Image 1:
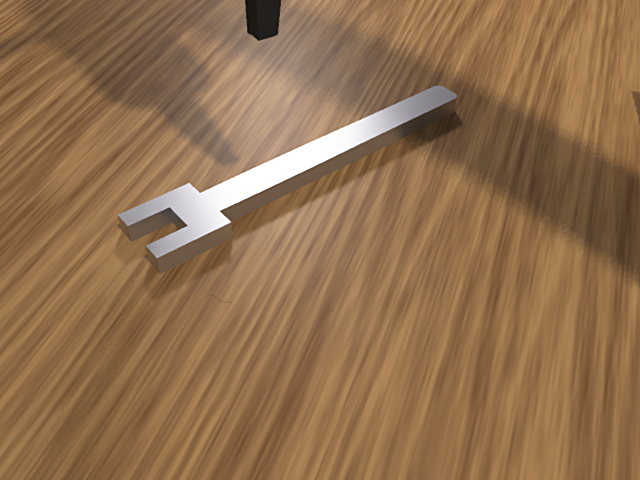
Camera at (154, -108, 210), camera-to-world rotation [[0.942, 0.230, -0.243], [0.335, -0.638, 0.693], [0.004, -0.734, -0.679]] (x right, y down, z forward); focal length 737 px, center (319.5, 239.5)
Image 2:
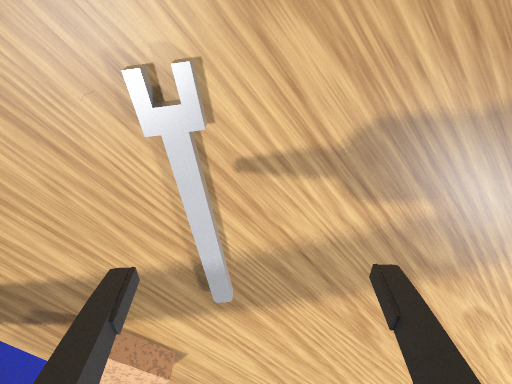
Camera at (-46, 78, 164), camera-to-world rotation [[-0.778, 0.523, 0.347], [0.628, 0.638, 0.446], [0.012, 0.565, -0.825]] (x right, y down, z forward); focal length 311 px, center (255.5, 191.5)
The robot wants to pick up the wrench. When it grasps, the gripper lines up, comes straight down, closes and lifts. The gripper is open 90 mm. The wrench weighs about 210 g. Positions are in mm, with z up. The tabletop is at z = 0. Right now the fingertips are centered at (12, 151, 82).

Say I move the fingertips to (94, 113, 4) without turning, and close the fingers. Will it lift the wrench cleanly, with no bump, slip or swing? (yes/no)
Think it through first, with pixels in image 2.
Open fingertips: (42, 201) and (185, 200)
Their height above the table: 4 mm
Way in: a finger hits the wrench at (185, 208).
Answer: no

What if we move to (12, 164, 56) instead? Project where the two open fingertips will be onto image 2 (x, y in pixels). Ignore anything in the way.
(177, 245) and (366, 243)

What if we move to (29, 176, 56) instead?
(171, 273) and (347, 271)

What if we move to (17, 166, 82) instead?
(158, 297) and (375, 294)
